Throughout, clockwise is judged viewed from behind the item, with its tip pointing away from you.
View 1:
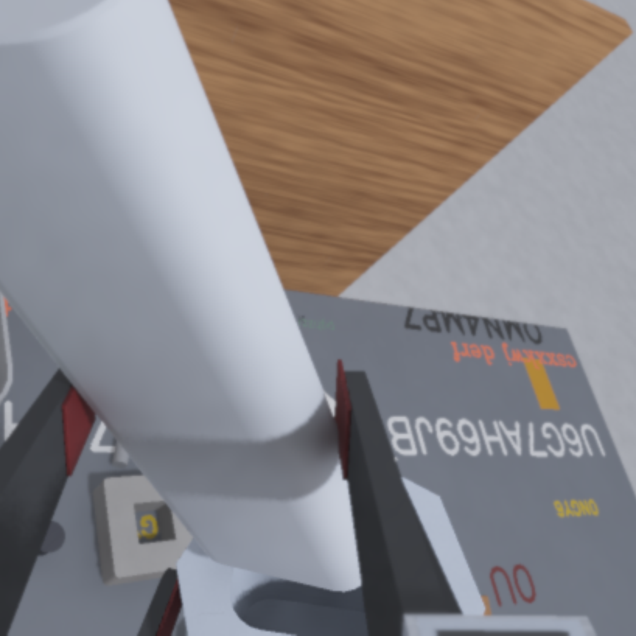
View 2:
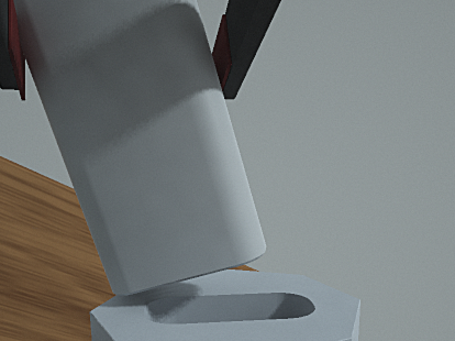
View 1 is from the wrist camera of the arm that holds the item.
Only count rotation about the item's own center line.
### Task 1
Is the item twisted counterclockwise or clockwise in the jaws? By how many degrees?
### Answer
Clockwise, 19 degrees

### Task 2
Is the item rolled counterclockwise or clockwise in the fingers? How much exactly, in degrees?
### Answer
Clockwise, 19 degrees
